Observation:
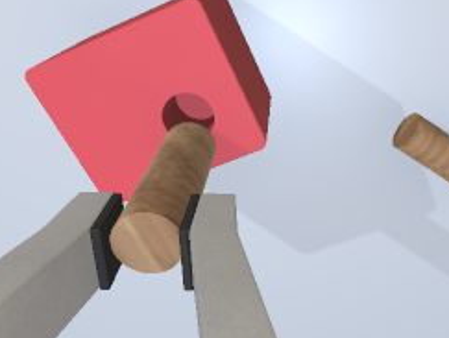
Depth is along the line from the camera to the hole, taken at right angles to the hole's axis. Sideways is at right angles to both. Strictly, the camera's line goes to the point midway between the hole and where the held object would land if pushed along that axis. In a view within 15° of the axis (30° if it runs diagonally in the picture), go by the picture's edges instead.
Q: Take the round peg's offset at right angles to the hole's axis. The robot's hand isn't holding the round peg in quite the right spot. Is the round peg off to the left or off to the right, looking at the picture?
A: It's off to the right.
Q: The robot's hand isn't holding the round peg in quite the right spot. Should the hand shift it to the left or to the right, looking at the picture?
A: It should shift it to the left.
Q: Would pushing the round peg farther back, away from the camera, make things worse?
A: Yes
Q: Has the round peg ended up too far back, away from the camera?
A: Yes
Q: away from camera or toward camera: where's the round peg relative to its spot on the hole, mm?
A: away from camera, 8 mm
